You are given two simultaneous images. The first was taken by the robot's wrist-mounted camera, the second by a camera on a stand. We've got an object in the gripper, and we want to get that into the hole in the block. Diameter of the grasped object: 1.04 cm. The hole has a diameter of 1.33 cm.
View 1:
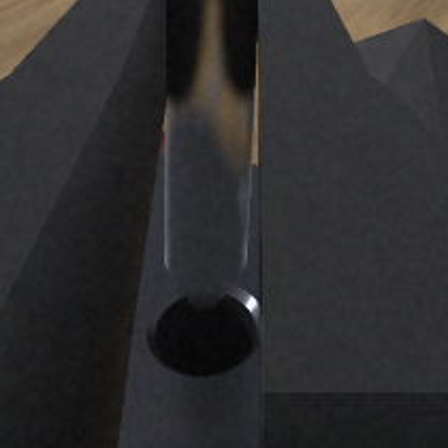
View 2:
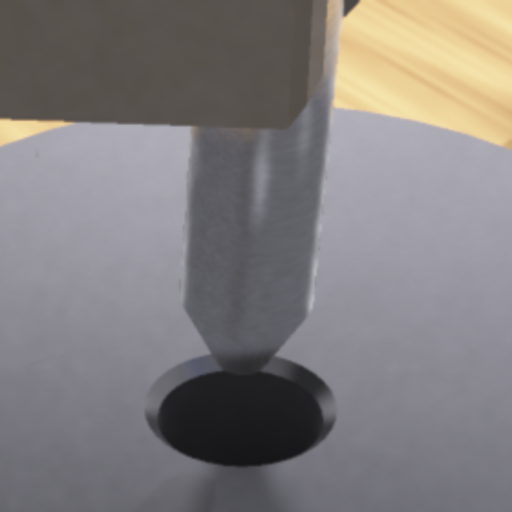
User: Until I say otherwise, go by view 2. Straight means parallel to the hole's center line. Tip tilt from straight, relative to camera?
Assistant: 4° away from the camera.

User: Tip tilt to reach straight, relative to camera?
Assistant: 4° toward the camera.
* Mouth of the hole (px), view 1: [205, 325]
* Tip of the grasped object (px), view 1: [204, 297]
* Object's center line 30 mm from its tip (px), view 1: [210, 89]
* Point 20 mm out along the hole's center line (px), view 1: [200, 202]
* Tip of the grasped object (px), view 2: [241, 358]
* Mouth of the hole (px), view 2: [240, 407]
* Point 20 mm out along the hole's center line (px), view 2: [245, 196]
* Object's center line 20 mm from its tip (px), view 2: [258, 151]
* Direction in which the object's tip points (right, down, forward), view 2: [-0.04, 0.74, 0.68]
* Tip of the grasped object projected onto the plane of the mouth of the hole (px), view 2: [240, 408]
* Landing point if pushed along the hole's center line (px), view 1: [205, 325]
